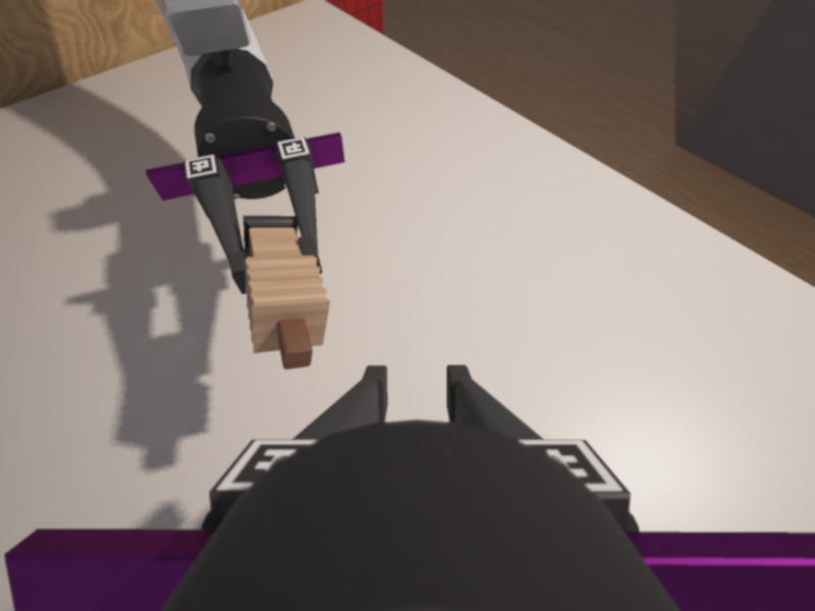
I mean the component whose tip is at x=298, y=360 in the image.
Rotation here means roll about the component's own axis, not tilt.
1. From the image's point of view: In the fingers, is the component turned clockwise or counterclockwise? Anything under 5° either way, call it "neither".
Clockwise
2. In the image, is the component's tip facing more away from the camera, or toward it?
Toward
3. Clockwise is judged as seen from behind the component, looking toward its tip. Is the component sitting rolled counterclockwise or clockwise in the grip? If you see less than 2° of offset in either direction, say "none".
Counterclockwise
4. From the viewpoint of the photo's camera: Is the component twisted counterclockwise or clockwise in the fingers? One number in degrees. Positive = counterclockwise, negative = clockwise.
-17
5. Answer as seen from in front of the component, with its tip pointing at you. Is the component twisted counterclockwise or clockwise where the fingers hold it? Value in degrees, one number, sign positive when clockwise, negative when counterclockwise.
17
